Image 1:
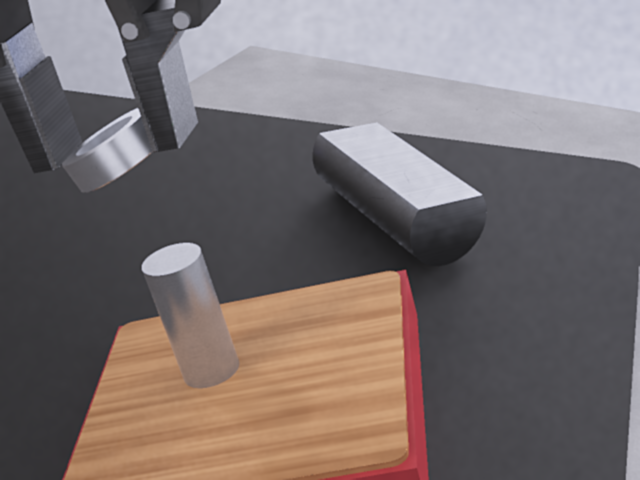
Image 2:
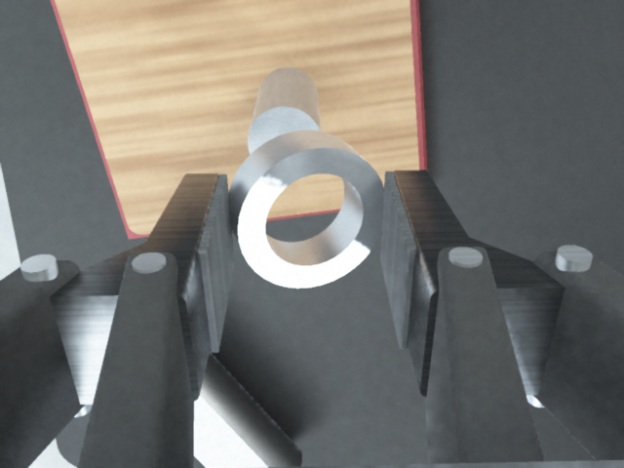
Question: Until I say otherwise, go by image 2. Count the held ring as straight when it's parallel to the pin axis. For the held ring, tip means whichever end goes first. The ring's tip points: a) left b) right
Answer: a
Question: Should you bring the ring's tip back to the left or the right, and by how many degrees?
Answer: The right, 18.3°
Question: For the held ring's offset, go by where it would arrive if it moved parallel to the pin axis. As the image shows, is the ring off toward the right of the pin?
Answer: Yes
